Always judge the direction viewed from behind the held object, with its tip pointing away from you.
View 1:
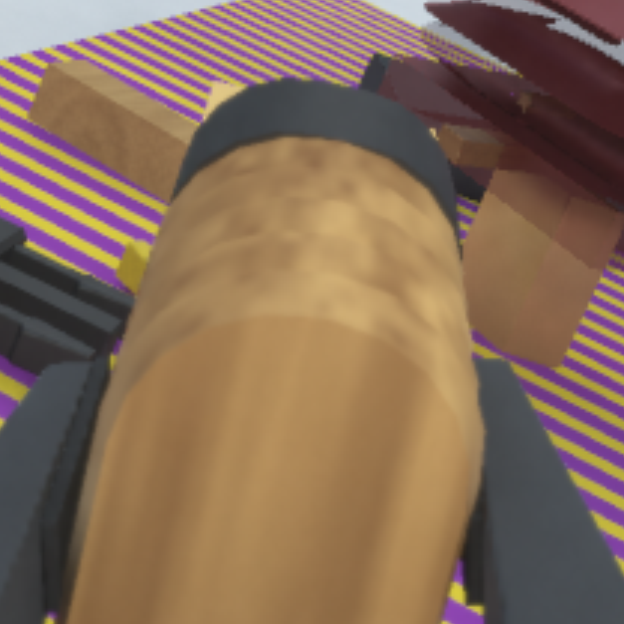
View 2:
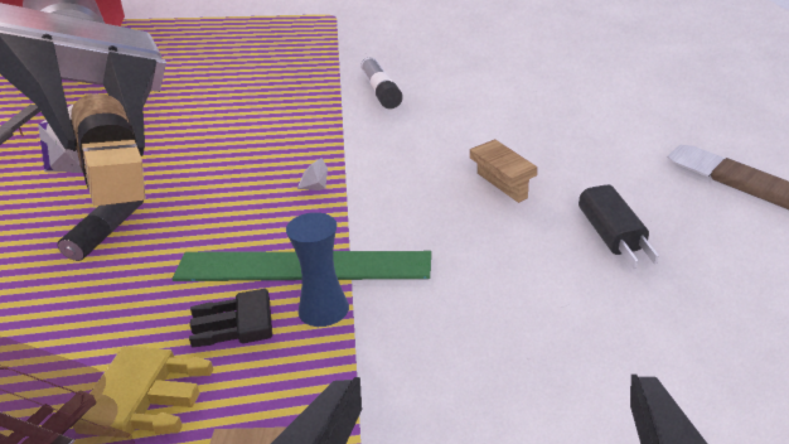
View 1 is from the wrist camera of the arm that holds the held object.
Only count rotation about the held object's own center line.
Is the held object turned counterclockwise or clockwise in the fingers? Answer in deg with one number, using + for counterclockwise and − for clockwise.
-13
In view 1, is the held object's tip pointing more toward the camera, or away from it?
away
